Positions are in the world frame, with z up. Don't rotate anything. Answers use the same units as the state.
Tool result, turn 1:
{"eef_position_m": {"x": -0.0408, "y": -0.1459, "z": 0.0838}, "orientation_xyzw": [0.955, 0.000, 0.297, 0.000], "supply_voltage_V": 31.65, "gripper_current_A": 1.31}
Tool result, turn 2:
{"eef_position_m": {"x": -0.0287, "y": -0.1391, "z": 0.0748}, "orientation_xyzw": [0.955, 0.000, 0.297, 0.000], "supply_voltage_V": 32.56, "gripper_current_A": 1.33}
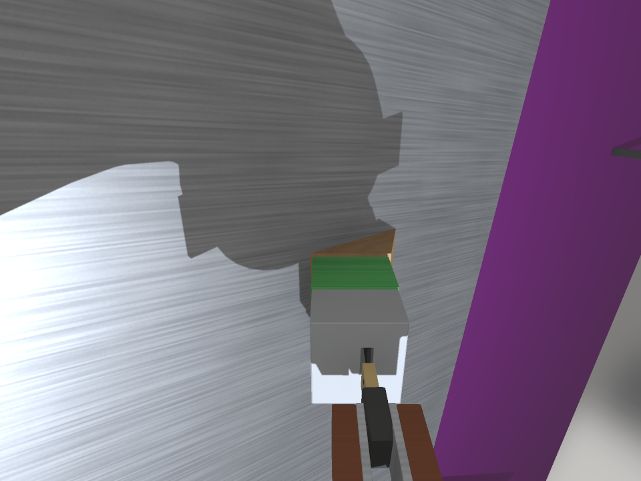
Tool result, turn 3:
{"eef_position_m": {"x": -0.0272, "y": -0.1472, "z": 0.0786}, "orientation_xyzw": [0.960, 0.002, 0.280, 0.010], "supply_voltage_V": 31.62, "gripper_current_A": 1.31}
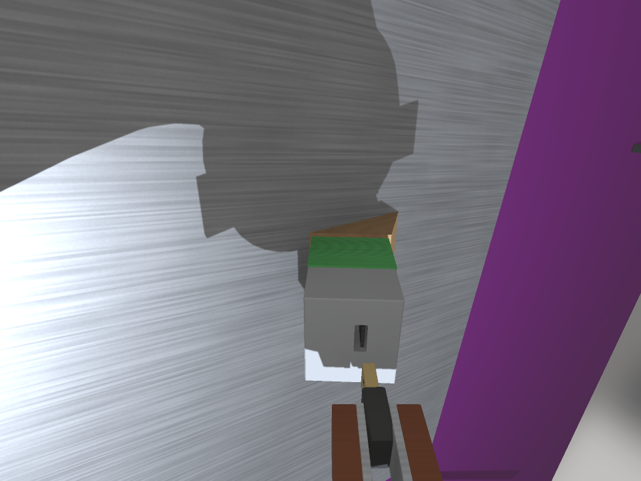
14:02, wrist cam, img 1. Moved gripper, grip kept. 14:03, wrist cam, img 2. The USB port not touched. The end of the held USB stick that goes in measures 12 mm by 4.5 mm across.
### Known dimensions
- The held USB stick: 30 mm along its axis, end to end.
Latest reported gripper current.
1.31 A

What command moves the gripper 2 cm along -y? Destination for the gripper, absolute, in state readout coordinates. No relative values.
{"x": -0.0272, "y": -0.1672, "z": 0.0786}
